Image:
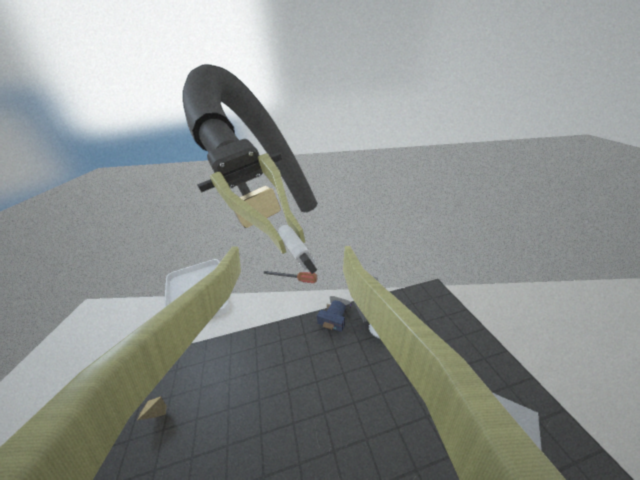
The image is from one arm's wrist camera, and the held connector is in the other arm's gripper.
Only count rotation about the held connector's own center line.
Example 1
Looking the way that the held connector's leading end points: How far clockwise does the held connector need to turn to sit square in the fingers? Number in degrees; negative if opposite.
-13
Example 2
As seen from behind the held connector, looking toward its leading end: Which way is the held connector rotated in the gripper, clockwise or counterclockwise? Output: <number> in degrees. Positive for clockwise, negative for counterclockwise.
13
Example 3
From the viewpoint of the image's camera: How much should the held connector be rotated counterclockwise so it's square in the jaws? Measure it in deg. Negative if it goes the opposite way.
-13
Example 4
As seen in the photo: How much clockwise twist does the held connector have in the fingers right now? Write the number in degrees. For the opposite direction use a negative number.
-13
